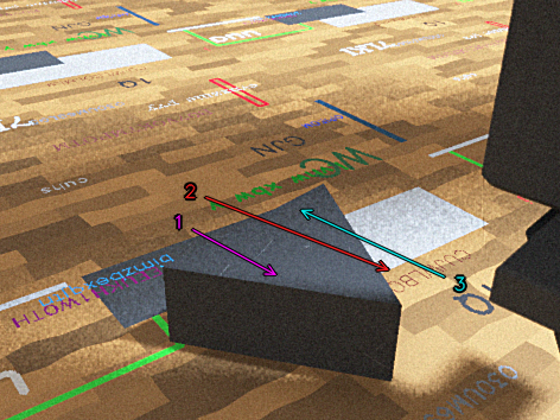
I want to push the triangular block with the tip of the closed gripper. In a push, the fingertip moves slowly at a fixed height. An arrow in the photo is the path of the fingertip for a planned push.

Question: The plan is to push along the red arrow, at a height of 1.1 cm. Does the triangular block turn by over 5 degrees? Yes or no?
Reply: Yes
